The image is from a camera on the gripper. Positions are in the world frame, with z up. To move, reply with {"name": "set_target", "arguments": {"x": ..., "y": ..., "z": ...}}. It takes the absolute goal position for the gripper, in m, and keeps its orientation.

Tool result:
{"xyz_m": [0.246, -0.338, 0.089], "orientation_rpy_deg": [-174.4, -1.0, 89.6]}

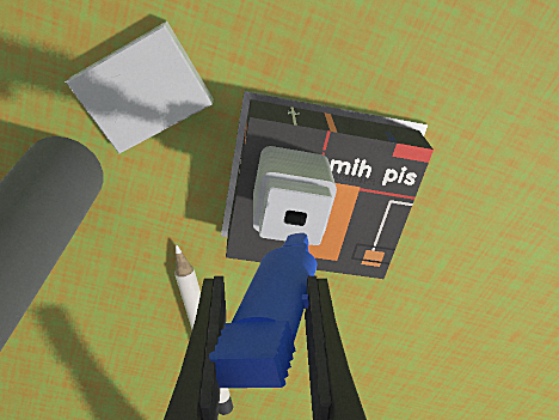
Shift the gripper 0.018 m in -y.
{"name": "set_target", "arguments": {"x": 0.246, "y": -0.356, "z": 0.089}}
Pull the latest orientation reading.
[-174.4, -1.0, 89.6]
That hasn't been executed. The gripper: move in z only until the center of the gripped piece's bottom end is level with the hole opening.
{"name": "set_target", "arguments": {"x": 0.246, "y": -0.338, "z": 0.077}}
